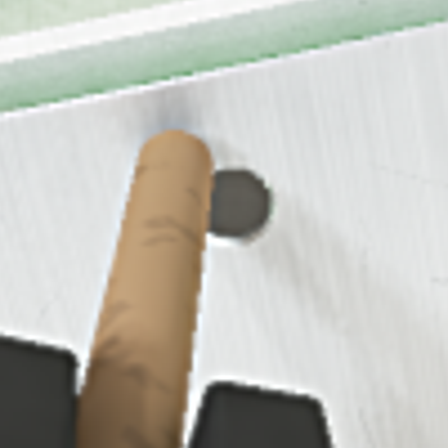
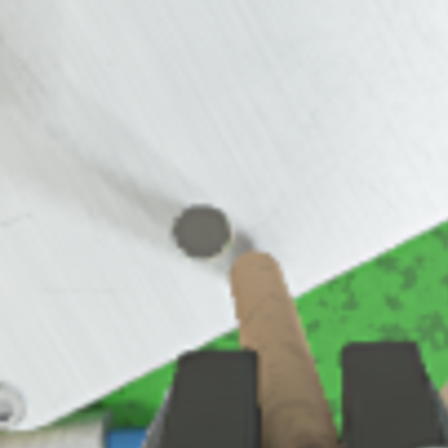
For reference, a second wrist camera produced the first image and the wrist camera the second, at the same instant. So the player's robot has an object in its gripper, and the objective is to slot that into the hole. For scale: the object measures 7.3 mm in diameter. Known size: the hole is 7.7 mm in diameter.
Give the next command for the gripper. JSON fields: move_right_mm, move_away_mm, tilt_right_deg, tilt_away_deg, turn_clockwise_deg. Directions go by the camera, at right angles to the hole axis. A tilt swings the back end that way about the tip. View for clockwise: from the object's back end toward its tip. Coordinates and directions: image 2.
{"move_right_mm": -8.0, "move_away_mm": -3.6, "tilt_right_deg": -5, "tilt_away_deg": 2, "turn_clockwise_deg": 0}
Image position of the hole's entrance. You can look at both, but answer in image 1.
(233, 207)
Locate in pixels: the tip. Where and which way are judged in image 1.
(175, 163)
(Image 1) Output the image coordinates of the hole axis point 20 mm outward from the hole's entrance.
(250, 300)
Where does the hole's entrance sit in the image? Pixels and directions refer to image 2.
(201, 233)
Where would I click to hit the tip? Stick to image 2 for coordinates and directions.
(255, 275)
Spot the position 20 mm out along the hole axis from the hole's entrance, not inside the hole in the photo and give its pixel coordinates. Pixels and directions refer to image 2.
(190, 281)
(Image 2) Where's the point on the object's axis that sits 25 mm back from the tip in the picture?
(272, 338)
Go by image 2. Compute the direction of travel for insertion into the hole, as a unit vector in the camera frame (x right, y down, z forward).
[-0.11, -0.18, 0.98]
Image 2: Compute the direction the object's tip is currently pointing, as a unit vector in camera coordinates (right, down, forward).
[-0.21, -0.16, 0.96]
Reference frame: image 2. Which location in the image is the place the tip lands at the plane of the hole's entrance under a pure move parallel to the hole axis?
(256, 265)
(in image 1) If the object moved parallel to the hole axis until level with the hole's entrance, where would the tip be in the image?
(174, 147)
